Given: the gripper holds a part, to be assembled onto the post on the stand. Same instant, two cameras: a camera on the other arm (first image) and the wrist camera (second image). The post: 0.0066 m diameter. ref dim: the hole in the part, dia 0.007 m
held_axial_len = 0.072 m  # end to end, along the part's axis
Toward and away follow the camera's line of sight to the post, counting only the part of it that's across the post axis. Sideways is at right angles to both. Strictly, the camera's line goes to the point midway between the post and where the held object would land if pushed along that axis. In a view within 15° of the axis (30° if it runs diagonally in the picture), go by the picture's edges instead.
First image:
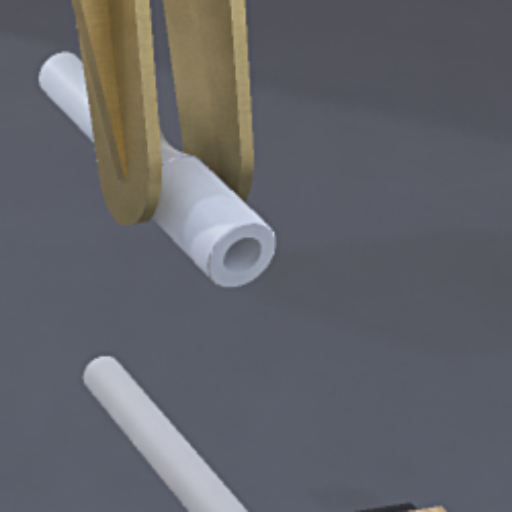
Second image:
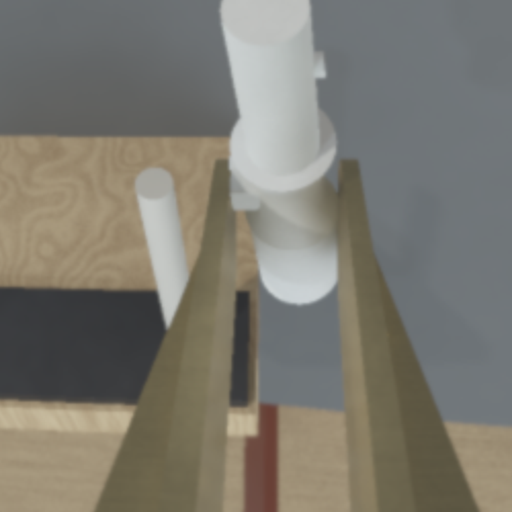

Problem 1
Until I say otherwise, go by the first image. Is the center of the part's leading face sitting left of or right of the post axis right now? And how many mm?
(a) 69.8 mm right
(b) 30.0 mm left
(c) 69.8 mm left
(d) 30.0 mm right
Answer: d

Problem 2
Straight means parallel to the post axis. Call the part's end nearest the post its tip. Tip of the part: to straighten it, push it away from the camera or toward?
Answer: Toward

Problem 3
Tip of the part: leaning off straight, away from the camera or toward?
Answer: Away
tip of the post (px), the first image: (101, 373)
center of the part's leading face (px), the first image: (242, 255)
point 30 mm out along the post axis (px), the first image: (36, 295)
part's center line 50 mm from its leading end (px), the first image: (109, 122)
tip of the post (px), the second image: (153, 183)
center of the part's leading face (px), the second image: (300, 266)
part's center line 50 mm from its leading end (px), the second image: (279, 113)
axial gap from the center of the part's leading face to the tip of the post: 2.9 mm
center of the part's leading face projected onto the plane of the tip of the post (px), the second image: (299, 274)
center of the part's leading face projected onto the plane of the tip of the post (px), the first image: (250, 262)

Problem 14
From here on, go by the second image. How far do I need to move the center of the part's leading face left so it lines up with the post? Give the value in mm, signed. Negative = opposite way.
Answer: 22.7

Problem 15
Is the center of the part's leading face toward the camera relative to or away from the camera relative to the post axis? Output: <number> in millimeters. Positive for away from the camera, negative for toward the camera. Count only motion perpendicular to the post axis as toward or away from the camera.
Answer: -20.1

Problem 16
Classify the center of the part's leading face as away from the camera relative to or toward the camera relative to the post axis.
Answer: toward

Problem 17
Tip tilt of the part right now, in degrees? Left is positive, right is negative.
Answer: -4.1°

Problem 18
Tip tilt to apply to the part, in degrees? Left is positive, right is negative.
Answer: +4.1°
